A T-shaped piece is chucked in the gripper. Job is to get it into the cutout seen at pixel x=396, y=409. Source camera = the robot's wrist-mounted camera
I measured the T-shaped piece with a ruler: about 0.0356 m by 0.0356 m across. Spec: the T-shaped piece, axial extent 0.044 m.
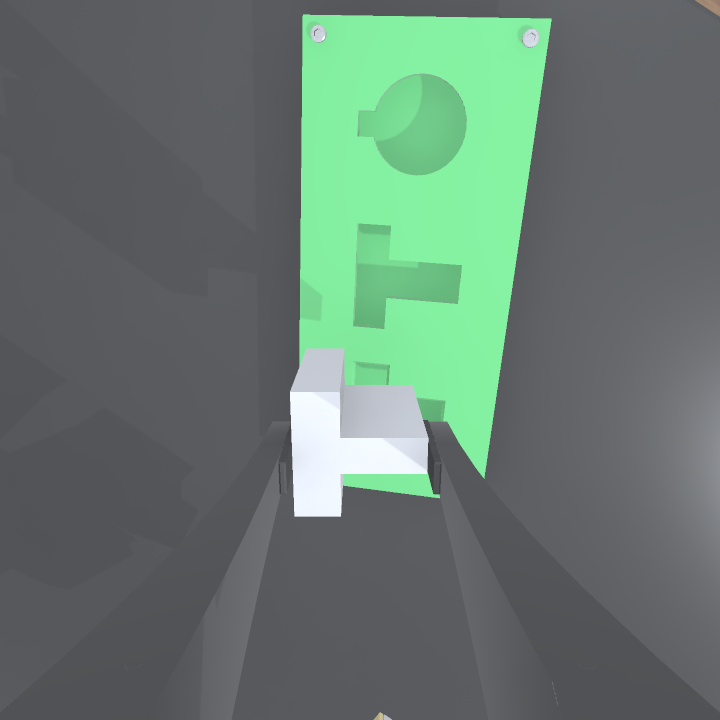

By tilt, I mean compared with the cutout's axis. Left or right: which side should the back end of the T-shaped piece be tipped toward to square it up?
Left
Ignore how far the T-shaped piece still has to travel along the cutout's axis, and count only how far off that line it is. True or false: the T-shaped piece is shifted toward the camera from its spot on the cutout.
True
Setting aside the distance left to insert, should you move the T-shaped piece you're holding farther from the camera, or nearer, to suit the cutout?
Farther
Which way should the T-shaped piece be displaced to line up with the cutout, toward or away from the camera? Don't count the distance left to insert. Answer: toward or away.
away
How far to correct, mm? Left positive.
-14.1 mm
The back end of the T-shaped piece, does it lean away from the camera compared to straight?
No
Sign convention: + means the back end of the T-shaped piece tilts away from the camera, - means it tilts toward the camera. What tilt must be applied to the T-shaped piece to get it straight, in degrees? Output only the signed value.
+6
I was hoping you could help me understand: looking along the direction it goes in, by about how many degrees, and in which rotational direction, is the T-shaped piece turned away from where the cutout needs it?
3° counterclockwise
